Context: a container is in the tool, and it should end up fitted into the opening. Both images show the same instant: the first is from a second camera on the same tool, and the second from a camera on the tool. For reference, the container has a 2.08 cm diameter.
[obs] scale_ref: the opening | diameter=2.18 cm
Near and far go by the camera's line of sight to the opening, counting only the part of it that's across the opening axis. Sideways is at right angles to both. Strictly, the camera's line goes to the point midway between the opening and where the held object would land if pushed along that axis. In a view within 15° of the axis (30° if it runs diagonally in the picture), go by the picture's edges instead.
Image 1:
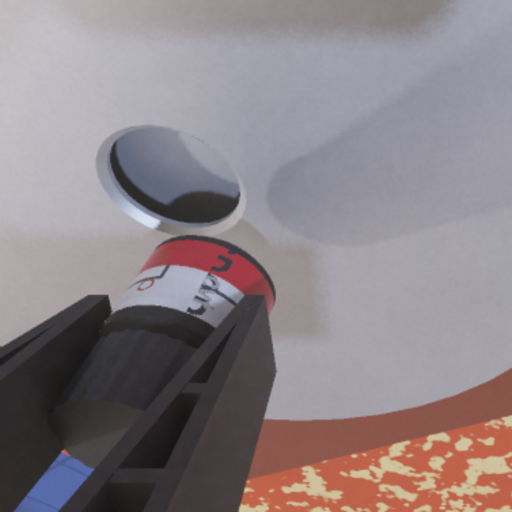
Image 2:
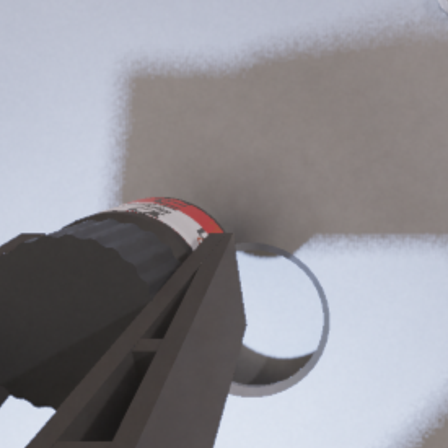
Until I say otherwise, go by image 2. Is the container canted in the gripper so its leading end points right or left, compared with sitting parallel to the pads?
Left
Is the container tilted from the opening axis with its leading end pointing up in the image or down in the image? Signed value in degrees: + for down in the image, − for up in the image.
-3
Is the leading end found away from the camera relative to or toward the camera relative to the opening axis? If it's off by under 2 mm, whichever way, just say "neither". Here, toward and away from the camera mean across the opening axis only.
Away
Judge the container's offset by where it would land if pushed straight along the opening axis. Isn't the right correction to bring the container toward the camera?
Yes
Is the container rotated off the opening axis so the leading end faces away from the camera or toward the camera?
Away
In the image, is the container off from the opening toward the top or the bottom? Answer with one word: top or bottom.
top
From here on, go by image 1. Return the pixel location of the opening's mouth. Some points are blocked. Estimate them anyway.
(172, 184)
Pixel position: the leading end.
(218, 274)
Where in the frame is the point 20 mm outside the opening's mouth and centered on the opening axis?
(124, 268)
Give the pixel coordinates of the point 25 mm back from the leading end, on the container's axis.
(150, 392)
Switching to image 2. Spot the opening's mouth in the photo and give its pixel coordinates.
(251, 320)
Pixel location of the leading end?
(166, 266)
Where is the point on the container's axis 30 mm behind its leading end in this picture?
(78, 315)
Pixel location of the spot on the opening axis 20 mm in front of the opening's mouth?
(206, 350)
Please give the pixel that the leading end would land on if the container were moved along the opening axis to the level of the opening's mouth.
(194, 256)
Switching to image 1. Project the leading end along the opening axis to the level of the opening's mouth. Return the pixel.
(238, 229)
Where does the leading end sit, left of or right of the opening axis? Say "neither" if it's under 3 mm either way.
Right
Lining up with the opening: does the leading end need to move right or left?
Left
